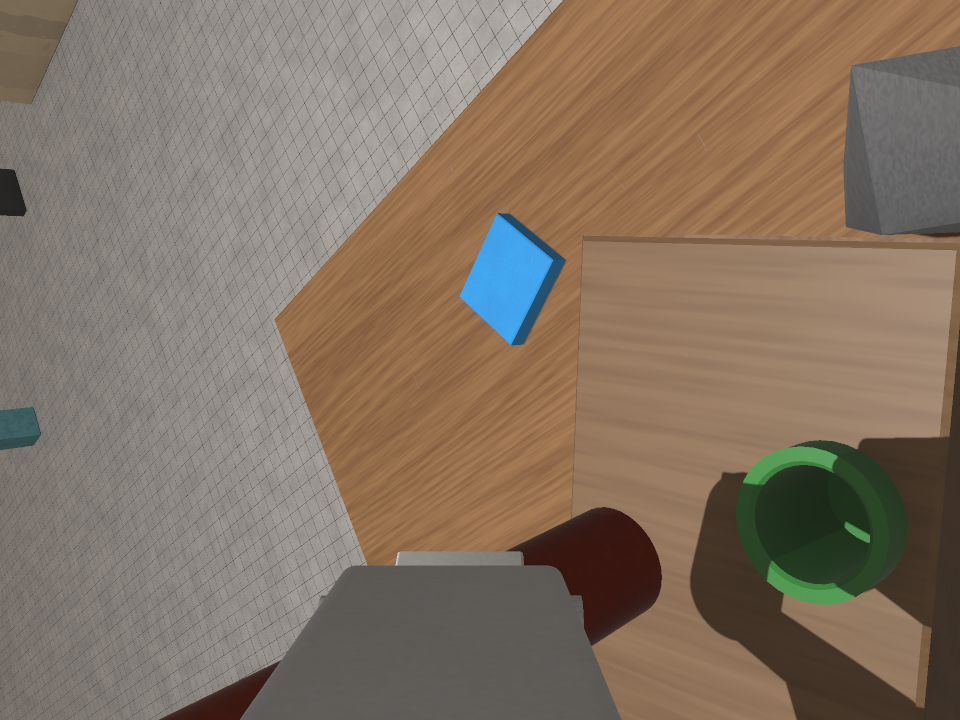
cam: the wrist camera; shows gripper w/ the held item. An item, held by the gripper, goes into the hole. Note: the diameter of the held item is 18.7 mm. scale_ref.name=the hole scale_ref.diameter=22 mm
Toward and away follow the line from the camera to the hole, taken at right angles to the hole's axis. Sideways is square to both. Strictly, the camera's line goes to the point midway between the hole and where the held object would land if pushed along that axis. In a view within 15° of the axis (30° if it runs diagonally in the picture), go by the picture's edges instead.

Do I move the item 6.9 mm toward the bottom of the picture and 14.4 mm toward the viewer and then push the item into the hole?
No. Tilt the item's tail end 6° toward the top of the picture and 5° toward the viewer, pivoting on its tip. Then make that move, and push it straight in.

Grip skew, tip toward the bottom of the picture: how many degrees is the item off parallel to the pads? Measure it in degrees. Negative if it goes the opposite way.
1

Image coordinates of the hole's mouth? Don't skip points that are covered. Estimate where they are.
(807, 525)

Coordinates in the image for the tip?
(622, 557)

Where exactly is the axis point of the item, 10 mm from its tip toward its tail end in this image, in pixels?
(584, 578)

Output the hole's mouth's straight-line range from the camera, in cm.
18.4 cm

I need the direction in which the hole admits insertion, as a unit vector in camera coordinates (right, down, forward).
[0.70, -0.07, 0.71]

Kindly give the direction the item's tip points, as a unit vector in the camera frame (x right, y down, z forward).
[0.71, -0.20, 0.68]

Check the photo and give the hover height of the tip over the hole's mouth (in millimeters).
35.4

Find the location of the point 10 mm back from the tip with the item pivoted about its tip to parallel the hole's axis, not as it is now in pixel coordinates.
(585, 571)

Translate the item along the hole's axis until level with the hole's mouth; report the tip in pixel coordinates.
(729, 516)

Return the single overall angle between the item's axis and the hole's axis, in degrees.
7

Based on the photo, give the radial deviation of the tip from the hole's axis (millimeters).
16.0
